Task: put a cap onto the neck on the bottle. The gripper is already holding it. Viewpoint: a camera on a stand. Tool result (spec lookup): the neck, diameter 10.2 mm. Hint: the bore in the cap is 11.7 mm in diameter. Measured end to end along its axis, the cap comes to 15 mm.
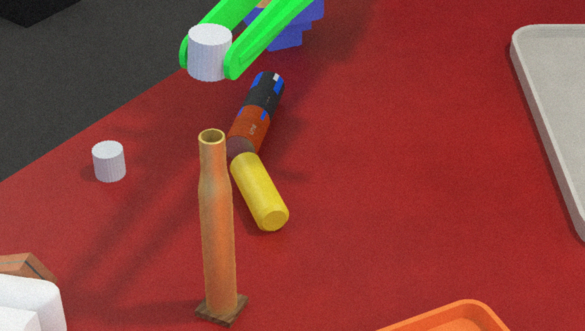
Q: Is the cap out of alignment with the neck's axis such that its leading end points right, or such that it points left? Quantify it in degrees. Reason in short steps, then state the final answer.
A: Leading end at [208, 70]
10 mm back along its center line: [209, 46]
If it were straight, that would be at [207, 46]
The difference has a component of 2.4 px right
At about 2.74 px/mm, that's 2.4 / 2.74 = 0.9 mm
Its top leans asin(0.9 / 10) = 5° that way, so its leading end points left
=> Left, 5°
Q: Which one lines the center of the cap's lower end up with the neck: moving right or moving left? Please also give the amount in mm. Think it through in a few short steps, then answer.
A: Leading end at [208, 70], neck at [211, 136]
Gap along the axis ≈ 24.3 mm
Pushed straight on, it lands at [211, 123]
Its miss has a component of 0.8 px right
Scale that way ≈ 2.61 px/mm
Offset = 0.8 / 2.61 = 0.3 mm
=> Left, 0.3 mm
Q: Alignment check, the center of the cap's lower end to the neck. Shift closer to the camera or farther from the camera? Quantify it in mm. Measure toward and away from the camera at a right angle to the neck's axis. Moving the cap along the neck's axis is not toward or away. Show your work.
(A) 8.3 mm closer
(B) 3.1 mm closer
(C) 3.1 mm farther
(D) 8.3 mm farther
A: Leading end at [208, 70], neck at [211, 136]
Gap along the axis ≈ 24.3 mm
Pushed straight on, it lands at [211, 123]
Its miss has a component of 12.4 px farther from the camera
Scale that way ≈ 1.49 px/mm
Offset = 12.4 / 1.49 = 8.3 mm
=> A
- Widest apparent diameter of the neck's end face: 27 px
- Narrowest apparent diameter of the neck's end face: 15 px
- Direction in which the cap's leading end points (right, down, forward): [-0.09, 0.79, 0.61]
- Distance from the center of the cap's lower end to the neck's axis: 8.3 mm
